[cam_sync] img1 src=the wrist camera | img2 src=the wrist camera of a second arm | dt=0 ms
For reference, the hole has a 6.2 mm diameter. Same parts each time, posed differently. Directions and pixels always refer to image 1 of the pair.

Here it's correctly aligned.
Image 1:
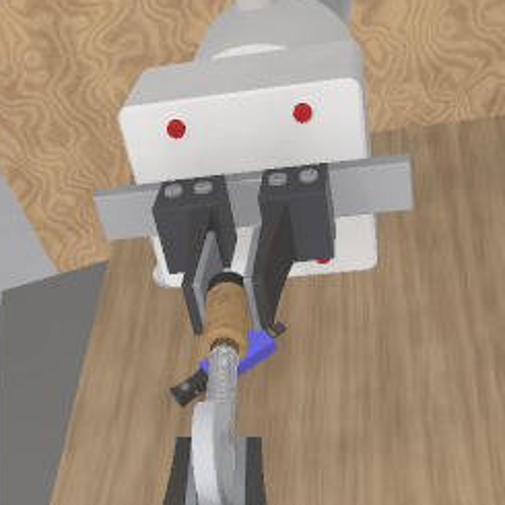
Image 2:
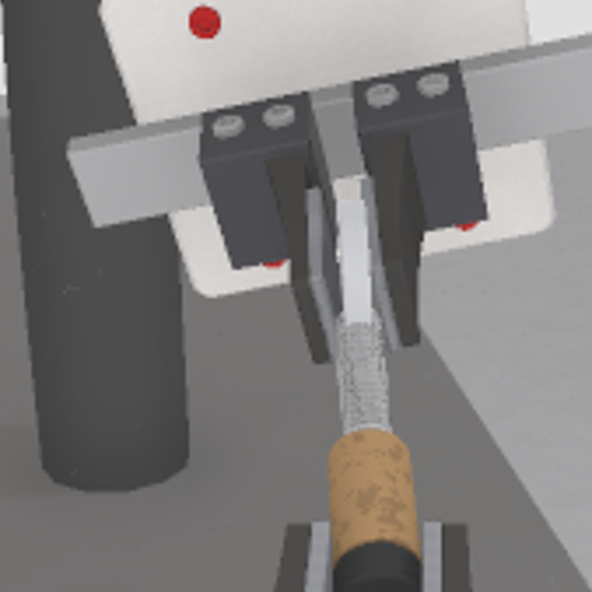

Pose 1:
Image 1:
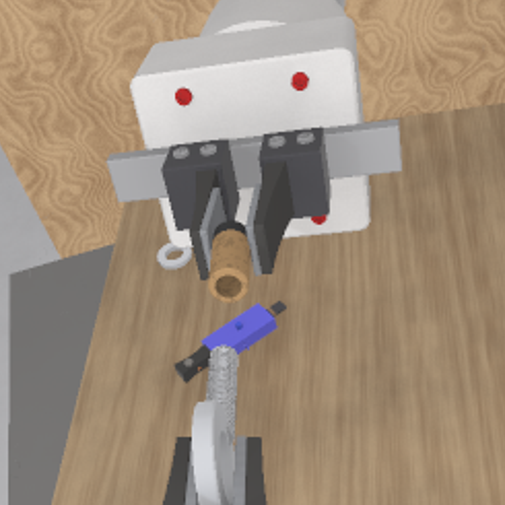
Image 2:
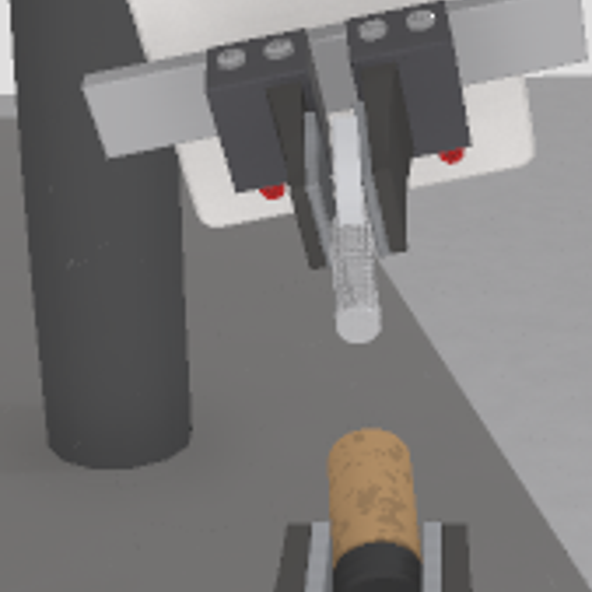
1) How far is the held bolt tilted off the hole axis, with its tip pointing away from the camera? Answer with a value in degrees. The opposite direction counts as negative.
0
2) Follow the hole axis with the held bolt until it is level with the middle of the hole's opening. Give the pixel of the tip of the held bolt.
(228, 286)
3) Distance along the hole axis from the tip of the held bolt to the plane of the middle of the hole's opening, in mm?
27 mm

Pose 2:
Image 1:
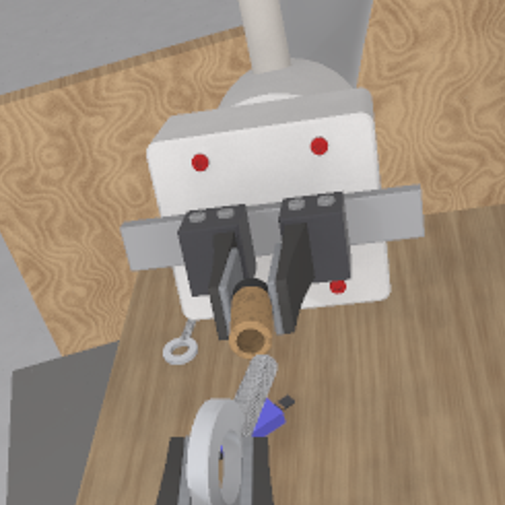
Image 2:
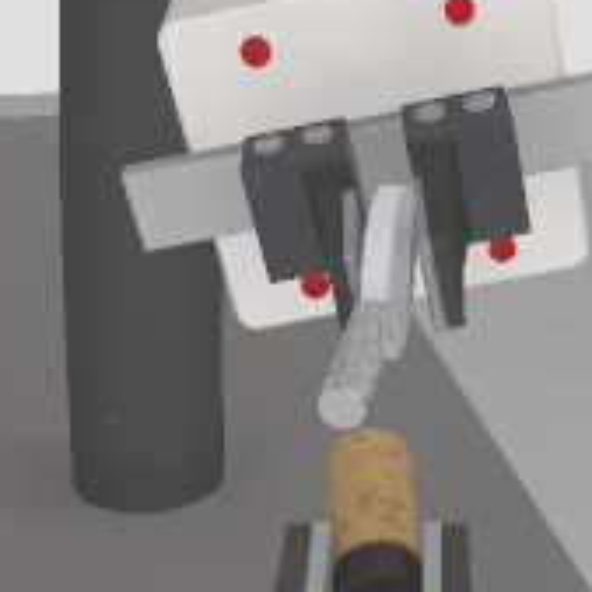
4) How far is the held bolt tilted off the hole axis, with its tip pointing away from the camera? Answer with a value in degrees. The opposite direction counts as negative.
-4
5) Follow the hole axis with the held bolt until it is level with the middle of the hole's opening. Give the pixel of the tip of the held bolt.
(264, 342)
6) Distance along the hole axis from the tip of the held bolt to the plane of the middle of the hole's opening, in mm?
10 mm

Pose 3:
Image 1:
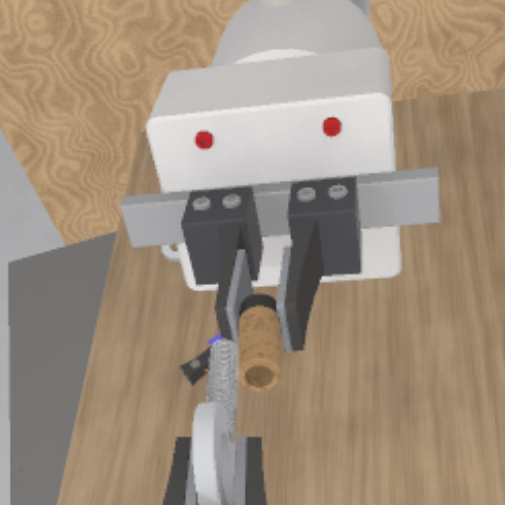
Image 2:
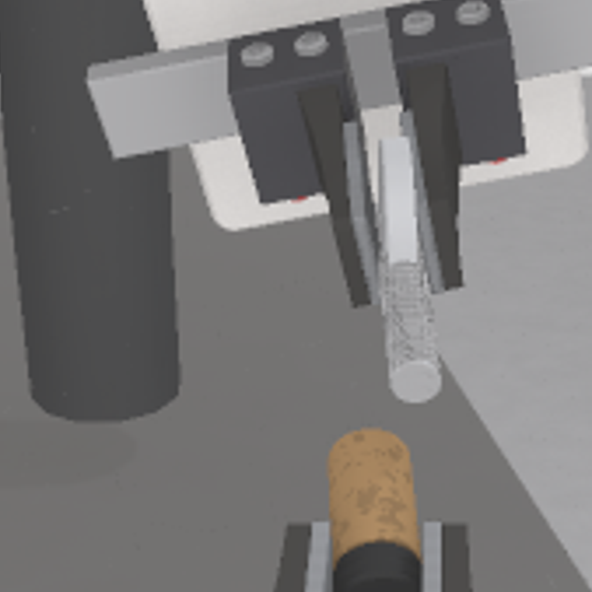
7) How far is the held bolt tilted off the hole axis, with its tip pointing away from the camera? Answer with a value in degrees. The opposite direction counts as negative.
0
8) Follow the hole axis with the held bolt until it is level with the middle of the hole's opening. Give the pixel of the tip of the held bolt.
(224, 345)
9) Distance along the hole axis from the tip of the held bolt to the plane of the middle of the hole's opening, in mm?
1 mm

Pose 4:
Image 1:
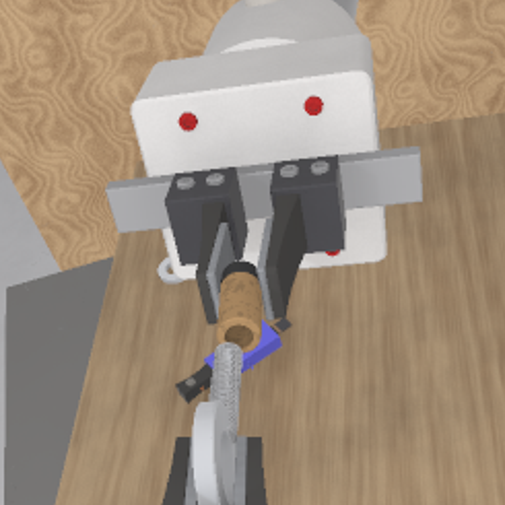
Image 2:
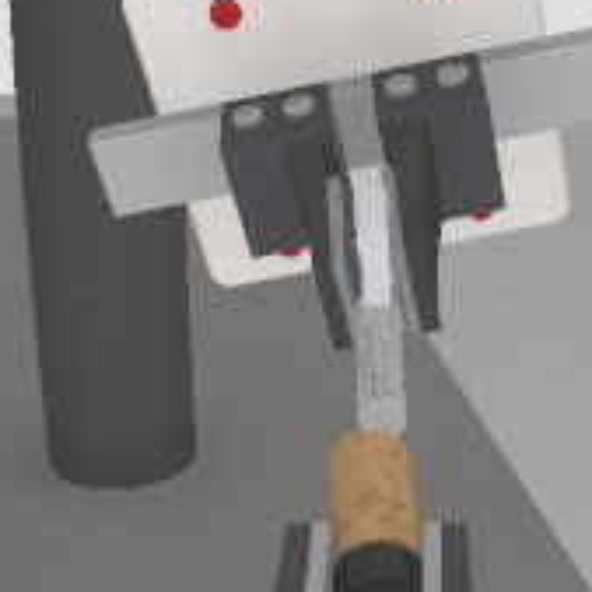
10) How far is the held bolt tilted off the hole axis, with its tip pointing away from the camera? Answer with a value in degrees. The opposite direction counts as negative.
-2
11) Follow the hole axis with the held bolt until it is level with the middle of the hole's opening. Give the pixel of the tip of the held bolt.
(229, 336)
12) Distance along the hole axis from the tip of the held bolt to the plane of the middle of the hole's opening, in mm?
6 mm

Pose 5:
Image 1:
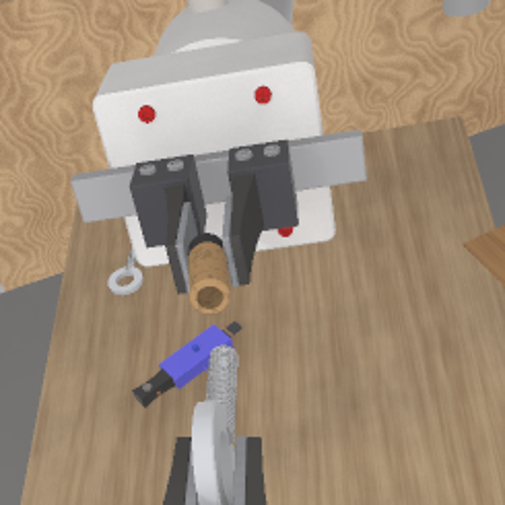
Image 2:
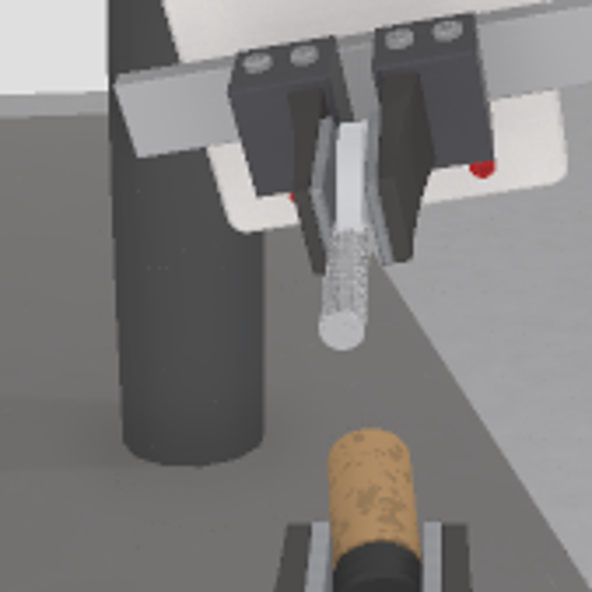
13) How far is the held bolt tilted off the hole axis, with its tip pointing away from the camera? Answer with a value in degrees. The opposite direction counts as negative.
-2
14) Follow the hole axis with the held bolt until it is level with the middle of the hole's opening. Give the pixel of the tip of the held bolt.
(219, 294)
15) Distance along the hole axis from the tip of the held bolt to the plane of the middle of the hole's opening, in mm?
25 mm
